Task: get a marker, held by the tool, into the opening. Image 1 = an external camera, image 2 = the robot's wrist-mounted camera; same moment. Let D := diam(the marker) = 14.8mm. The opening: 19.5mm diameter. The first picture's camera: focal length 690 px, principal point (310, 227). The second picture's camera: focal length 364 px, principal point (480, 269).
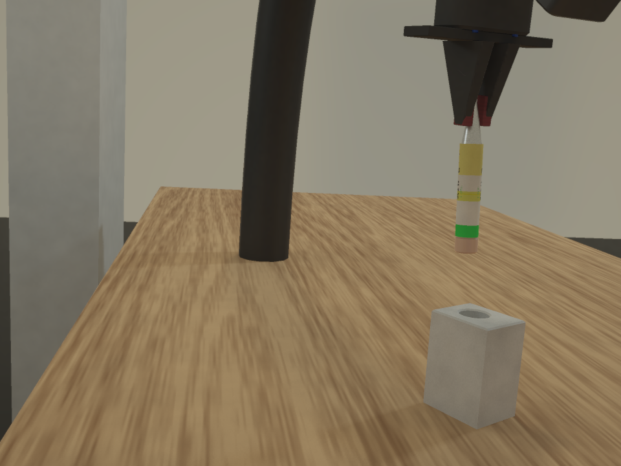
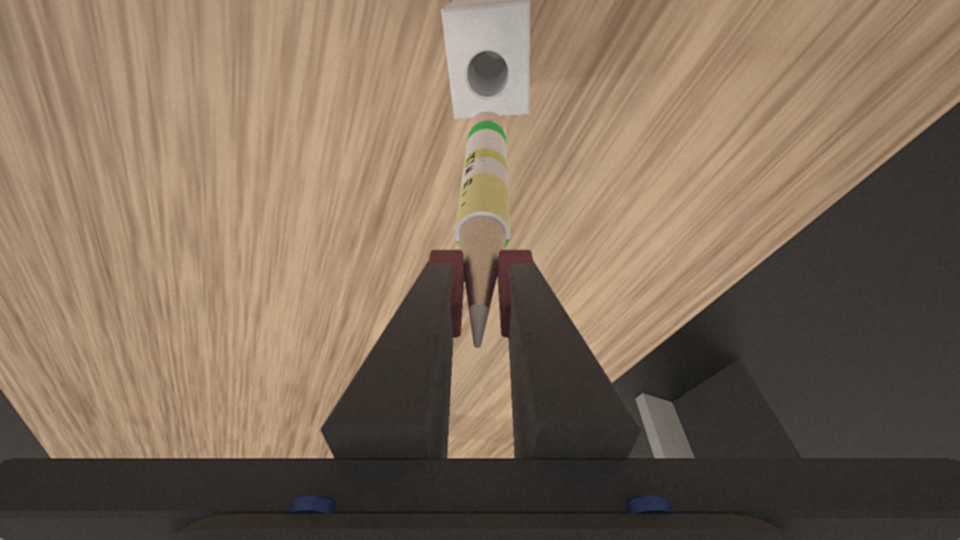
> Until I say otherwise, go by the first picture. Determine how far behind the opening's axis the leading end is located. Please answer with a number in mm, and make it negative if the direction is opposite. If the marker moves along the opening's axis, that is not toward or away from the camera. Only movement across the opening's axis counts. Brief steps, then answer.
Leading end at (465, 252), opening at (474, 313)
Gap along the axis ≈ 37.7 mm
Pushed straight in, it lands at (460, 308)
Its miss has a component of 3.2 px away from the viewer
Scale that way ≈ 0.41 px/mm
Offset = 3.2 / 0.41 = 7.8 mm
=> 7.8

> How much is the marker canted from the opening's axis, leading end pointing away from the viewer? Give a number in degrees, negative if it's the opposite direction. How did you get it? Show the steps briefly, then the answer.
If it were straight, the marker would be seen about 79° from end-on
It's seen about 82° from end-on
Its tail end leans 82 - 79 = 3° away from the viewer, so its leading end points toward the viewer
=> -3

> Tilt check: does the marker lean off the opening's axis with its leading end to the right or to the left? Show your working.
Leading end at (465, 252)
50 mm back along its center line: (469, 174)
If it were straight, that would be at (473, 175)
The difference has a component of 3.6 px to the left
At about 1.61 px/mm, that's 3.6 / 1.61 = 2.2 mm
Its tail end leans asin(2.2 / 50) = 3° that way, so its leading end points to the right
=> right
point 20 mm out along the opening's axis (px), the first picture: (477, 283)
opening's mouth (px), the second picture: (487, 75)
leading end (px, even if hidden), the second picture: (487, 129)
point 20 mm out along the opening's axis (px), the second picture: (486, 85)
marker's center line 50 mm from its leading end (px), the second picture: (484, 195)
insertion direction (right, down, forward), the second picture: [0.03, -0.64, 0.77]
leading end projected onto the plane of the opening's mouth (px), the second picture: (488, 102)

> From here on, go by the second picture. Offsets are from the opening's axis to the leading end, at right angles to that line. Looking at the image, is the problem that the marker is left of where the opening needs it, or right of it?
It's right of it.

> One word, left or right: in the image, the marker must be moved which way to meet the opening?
left

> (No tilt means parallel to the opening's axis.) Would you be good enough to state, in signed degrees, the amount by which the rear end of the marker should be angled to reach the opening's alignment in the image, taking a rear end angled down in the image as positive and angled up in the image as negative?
-3°
